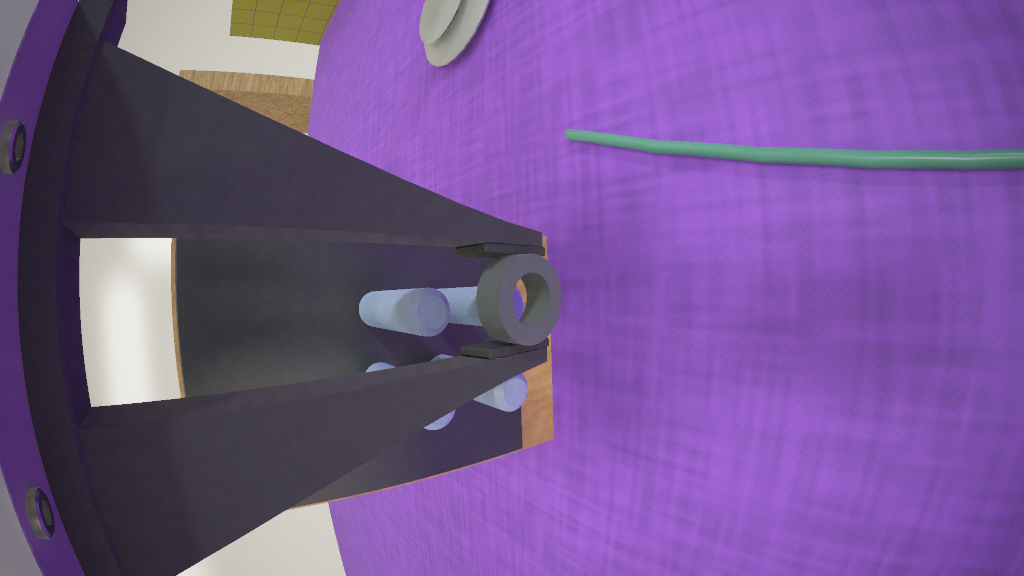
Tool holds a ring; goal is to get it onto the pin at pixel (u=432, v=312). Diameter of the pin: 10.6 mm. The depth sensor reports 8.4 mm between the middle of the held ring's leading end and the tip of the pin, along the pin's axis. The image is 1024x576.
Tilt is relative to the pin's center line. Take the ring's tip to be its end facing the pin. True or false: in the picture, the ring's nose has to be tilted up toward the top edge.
False
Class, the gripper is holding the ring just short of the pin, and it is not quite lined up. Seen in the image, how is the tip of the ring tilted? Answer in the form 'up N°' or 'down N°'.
up 2°
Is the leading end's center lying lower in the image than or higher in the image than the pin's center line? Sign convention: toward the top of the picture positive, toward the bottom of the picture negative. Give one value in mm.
3.2
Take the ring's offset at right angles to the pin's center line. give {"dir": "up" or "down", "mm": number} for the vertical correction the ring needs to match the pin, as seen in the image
{"dir": "down", "mm": 3.2}
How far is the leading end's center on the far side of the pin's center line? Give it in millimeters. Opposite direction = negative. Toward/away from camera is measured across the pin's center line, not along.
13.9
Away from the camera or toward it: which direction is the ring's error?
Away from the camera.
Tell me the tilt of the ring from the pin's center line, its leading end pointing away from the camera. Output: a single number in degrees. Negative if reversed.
-7
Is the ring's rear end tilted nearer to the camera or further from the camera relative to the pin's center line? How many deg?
7° further
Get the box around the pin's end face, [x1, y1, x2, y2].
[417, 295, 447, 329]
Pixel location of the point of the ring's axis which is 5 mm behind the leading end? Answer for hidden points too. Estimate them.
[525, 299]
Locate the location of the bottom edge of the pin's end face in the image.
[432, 329]
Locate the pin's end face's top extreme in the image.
[432, 295]
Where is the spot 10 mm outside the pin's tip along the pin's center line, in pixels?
[455, 313]
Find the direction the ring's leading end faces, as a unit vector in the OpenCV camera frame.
[-0.70, -0.02, 0.71]
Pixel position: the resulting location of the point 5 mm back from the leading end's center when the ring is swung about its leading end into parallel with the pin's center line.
[523, 298]
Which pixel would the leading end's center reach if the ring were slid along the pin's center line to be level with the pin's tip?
[486, 298]
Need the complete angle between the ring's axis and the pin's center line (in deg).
8
